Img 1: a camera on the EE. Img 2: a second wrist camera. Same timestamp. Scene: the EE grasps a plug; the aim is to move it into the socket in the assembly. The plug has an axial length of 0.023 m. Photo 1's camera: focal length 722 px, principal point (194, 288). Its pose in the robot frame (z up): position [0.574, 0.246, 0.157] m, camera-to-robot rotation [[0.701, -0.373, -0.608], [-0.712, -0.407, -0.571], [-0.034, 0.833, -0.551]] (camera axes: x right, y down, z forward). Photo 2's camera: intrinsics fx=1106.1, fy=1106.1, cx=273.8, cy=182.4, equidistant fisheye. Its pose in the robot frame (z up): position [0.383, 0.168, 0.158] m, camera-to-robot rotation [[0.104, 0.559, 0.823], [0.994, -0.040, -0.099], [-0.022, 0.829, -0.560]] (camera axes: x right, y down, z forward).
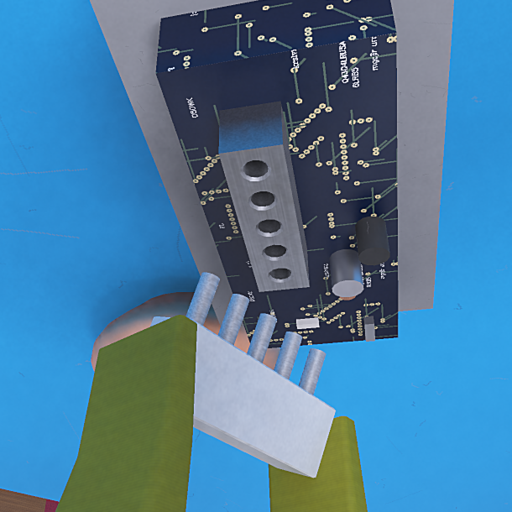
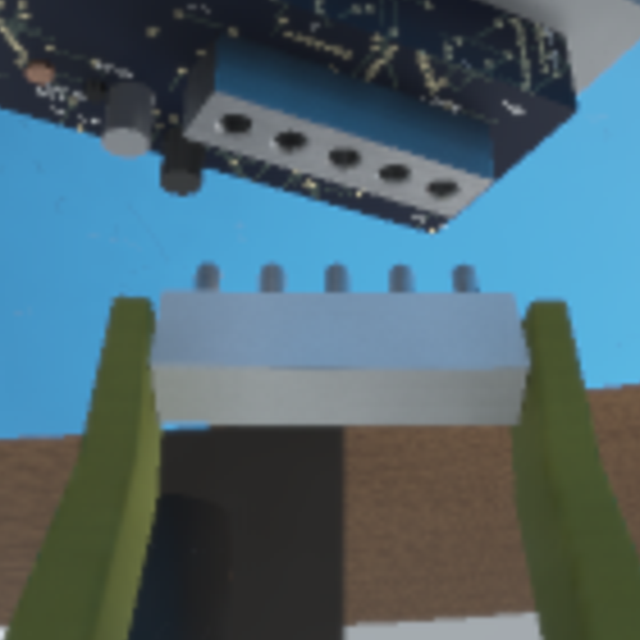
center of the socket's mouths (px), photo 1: (269, 228)
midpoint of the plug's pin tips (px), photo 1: (268, 317)
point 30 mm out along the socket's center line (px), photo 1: (273, 370)
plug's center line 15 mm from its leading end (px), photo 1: (241, 396)
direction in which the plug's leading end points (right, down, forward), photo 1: [0.34, -0.90, 0.28]
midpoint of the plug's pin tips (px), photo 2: (336, 273)
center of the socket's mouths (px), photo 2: (343, 159)
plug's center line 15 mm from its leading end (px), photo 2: (338, 352)
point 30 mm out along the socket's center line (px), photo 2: (346, 362)
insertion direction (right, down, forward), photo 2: [0.02, -0.83, 0.56]
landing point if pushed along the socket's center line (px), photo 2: (335, 152)
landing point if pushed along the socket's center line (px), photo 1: (266, 234)

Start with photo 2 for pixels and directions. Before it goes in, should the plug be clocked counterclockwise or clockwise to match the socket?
clockwise

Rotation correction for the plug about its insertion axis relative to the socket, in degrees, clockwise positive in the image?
+27

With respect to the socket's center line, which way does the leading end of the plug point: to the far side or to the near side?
far side

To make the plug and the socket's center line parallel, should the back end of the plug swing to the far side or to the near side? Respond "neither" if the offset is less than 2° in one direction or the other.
far side

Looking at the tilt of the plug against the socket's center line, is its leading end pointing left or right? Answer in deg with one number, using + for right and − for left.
-1

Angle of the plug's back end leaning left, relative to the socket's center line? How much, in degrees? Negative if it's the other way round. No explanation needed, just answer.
-1

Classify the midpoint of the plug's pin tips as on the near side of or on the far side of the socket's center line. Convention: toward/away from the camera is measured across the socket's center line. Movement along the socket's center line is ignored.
near side

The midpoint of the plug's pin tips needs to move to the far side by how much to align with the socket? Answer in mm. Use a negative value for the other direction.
+1.6
